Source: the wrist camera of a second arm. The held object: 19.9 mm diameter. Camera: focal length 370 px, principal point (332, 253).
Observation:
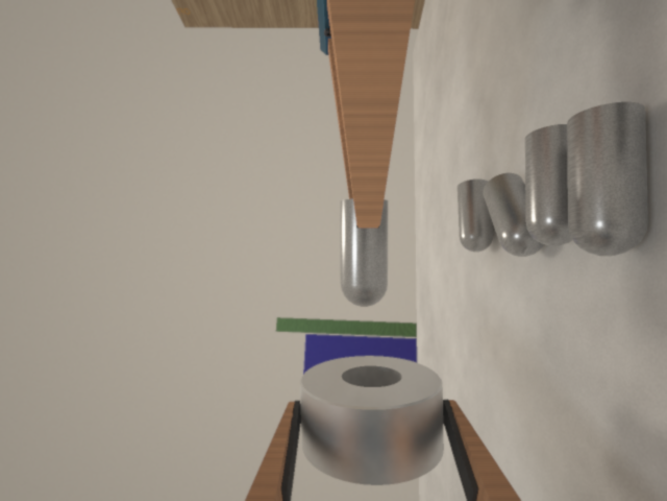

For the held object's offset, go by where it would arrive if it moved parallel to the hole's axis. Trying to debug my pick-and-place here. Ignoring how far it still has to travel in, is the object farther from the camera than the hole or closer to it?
Farther

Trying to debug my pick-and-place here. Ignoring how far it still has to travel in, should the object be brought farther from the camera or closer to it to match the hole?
Closer

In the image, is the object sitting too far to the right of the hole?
No

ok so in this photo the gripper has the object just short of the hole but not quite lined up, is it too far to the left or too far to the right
too far to the left

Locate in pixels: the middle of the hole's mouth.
(371, 375)

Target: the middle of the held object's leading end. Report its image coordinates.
(364, 306)

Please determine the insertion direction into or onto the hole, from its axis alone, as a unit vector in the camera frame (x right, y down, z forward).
[0.03, 1.00, 0.03]

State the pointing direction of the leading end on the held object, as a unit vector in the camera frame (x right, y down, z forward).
[0.00, 1.00, 0.03]

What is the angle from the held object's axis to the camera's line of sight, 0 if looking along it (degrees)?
80 degrees

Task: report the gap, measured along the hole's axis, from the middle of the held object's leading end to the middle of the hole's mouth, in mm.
24.7 mm

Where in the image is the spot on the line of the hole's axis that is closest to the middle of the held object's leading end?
(369, 312)

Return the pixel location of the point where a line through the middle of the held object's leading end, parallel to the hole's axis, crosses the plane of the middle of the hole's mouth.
(365, 364)
